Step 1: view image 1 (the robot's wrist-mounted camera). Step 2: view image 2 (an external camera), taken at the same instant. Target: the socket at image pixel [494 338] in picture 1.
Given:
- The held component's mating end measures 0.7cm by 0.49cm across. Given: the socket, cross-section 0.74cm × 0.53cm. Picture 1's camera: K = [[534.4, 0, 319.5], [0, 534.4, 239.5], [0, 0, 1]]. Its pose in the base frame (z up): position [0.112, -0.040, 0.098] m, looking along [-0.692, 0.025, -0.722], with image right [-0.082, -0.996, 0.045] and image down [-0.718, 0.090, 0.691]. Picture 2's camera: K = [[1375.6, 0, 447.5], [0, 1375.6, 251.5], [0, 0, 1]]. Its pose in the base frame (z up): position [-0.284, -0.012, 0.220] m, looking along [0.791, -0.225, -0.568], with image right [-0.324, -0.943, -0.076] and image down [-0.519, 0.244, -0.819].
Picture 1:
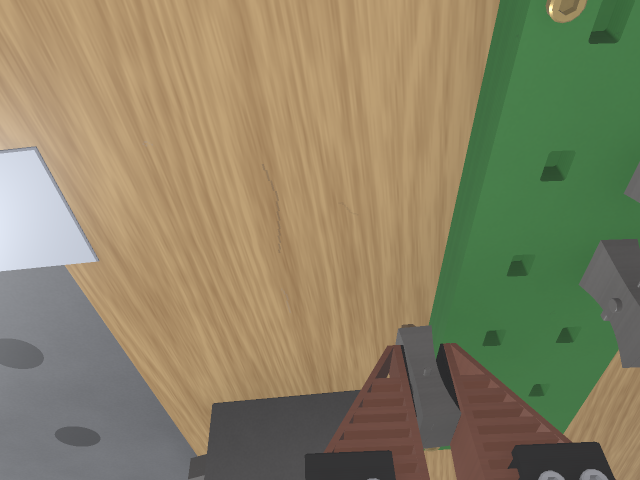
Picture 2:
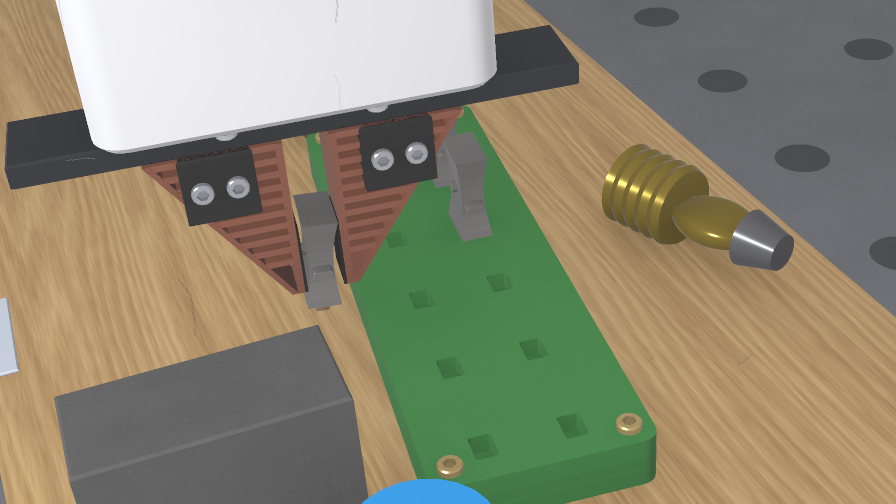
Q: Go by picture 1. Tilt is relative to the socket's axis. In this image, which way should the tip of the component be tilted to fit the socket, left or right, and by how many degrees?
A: Right, 4 degrees
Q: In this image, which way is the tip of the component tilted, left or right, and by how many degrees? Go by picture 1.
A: Left, 4 degrees
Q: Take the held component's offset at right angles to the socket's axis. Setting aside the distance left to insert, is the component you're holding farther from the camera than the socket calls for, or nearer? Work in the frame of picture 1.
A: Nearer
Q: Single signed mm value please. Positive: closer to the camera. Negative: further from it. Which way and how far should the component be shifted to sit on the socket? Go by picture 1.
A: -13.3
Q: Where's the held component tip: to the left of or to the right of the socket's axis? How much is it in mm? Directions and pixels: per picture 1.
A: left, 21.7 mm
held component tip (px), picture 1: (406, 329)
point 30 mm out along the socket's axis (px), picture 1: (530, 444)
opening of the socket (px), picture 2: (421, 299)
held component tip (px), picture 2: (321, 305)
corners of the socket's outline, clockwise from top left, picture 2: (408, 293), (428, 288), (435, 305), (414, 309)
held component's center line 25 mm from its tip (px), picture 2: (315, 222)
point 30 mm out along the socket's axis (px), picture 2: (410, 199)
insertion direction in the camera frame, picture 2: [0.08, 0.82, 0.57]
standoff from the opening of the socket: 0.3 mm
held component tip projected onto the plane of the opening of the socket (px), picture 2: (321, 306)
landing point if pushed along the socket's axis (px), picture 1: (406, 328)
